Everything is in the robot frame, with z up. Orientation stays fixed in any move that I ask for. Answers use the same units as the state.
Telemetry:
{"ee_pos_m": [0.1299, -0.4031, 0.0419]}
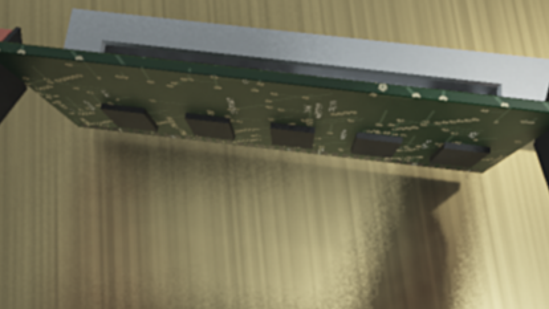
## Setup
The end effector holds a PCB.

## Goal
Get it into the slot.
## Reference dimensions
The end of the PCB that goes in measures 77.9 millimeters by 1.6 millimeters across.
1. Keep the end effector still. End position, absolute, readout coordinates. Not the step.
[0.1299, -0.4031, 0.0419]
